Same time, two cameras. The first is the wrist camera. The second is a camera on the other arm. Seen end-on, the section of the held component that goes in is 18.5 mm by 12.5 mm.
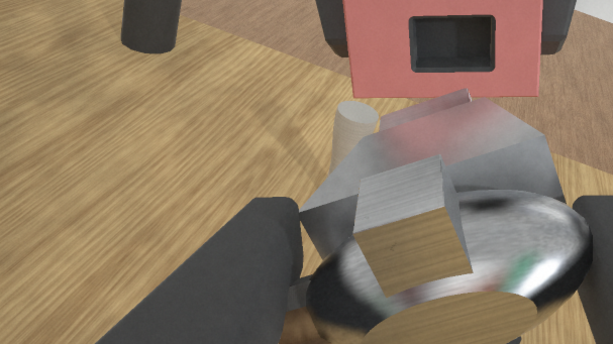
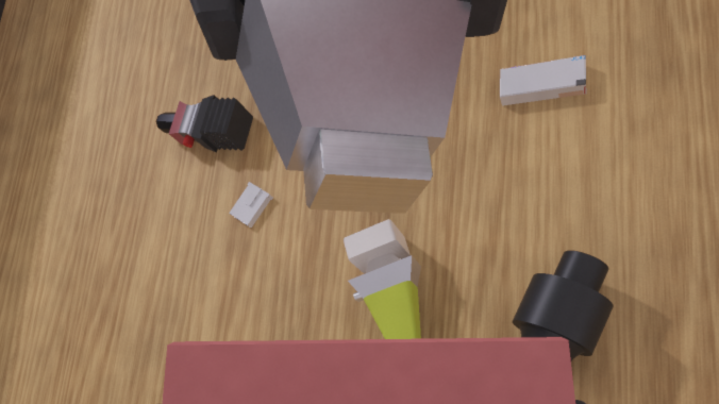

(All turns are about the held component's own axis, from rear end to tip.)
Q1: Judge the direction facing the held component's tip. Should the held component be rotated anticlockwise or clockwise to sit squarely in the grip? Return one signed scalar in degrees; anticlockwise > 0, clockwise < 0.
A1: +19
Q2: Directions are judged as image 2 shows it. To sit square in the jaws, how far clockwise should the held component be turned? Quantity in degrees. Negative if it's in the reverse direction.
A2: -19
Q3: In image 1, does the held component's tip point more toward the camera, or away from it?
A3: away
